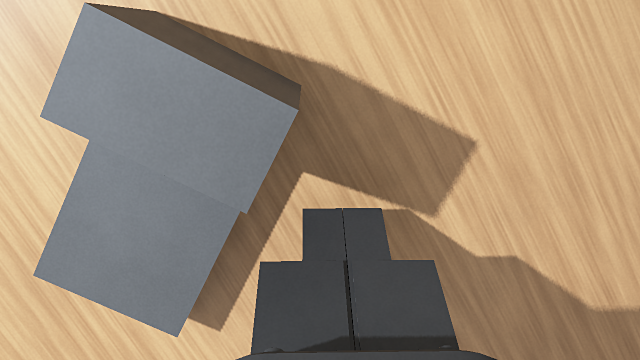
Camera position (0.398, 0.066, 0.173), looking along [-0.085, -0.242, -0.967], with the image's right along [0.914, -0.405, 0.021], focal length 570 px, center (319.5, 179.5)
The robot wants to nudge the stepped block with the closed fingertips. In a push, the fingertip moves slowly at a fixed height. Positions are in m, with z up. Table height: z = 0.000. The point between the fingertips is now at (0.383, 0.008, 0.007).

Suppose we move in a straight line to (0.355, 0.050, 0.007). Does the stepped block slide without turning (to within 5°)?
Yes

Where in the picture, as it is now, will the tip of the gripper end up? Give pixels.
(198, 140)

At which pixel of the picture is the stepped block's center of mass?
(176, 145)

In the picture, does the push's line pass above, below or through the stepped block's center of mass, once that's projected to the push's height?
Through it

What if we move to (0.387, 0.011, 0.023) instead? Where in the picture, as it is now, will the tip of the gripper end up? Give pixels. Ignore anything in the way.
(355, 232)
